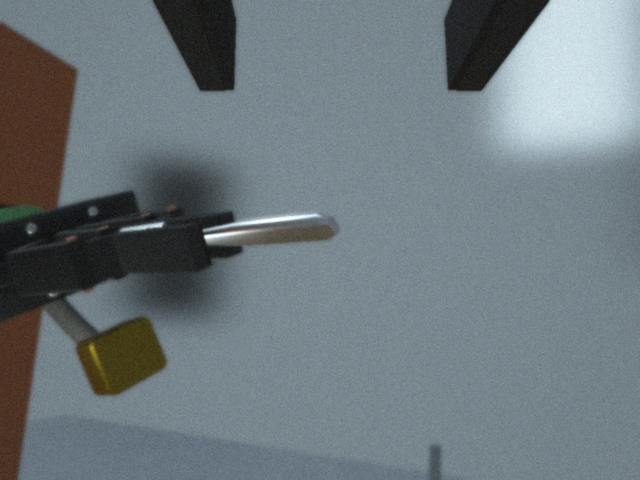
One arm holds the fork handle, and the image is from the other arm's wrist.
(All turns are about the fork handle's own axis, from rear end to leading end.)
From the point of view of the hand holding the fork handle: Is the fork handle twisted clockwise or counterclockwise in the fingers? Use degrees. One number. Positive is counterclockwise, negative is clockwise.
-26
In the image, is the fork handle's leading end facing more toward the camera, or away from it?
toward
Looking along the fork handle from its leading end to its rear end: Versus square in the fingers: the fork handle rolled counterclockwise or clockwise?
counterclockwise
